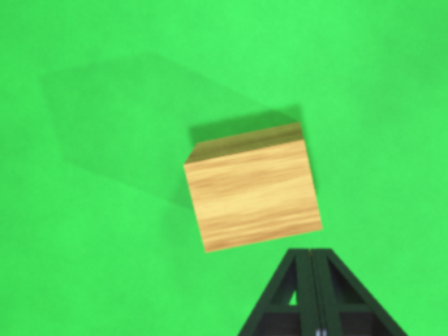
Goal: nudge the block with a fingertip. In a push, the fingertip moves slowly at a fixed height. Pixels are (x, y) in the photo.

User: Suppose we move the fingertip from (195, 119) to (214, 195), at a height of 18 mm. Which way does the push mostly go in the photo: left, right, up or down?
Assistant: down

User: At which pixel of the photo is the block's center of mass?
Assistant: (255, 183)

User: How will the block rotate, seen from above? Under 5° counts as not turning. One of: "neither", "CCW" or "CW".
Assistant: CCW
